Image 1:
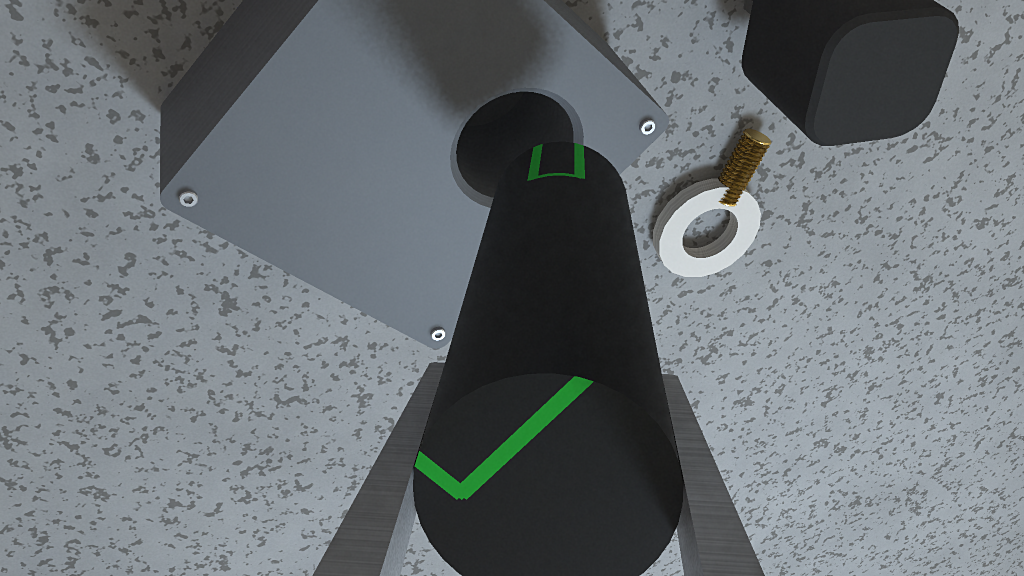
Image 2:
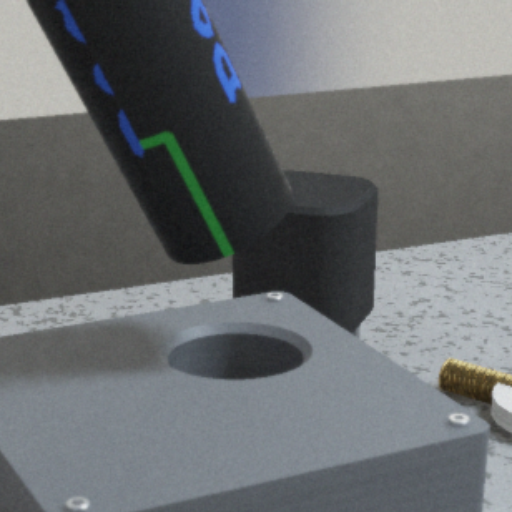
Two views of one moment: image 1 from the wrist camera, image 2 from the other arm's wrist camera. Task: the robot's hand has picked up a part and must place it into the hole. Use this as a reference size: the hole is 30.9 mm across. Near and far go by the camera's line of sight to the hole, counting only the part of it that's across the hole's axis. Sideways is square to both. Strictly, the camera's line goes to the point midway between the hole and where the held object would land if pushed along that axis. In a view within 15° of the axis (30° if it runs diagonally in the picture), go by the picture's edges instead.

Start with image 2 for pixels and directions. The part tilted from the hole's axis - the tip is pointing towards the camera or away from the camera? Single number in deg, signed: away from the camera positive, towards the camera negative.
12

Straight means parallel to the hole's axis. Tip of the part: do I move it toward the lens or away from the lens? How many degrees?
Toward the lens, 12°

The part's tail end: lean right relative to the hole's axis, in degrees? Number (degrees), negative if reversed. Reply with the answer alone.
-24

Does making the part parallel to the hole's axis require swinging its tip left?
Yes

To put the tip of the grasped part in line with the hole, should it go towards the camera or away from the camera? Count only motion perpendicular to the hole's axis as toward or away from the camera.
Towards

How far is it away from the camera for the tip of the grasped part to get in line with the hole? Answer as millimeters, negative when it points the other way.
-2.1

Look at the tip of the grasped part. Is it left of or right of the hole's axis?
Left
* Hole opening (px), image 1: [517, 151]
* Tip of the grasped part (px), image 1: [560, 207]
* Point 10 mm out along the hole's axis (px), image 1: [529, 172]
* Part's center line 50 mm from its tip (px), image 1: [556, 287]
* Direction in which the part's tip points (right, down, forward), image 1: [0.06, -0.36, 0.93]
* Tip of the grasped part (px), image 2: [228, 220]
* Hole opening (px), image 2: [235, 349]
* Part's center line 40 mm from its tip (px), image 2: [143, 55]
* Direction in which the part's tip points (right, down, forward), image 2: [0.39, 0.69, 0.60]
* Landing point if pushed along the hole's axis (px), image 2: [229, 346]
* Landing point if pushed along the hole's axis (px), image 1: [524, 143]

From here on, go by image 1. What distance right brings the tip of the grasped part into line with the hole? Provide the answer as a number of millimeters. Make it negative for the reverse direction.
-2.2
